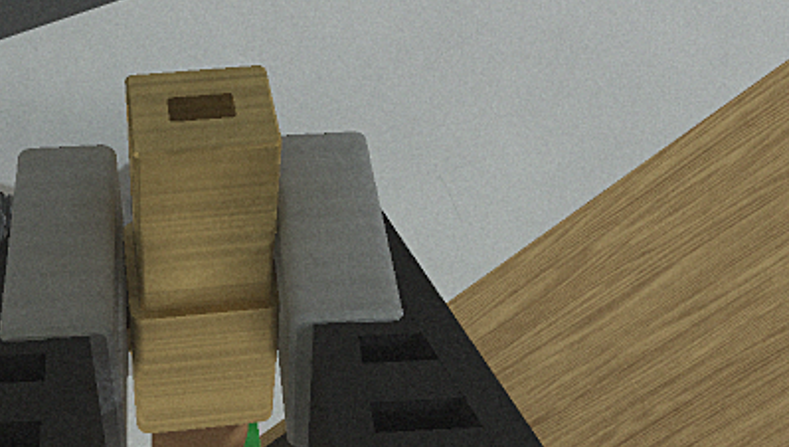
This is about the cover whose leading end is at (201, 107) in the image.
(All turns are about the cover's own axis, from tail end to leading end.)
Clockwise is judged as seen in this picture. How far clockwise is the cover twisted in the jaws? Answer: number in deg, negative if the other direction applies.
-4

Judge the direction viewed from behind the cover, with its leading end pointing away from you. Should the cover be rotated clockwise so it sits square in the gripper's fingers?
no
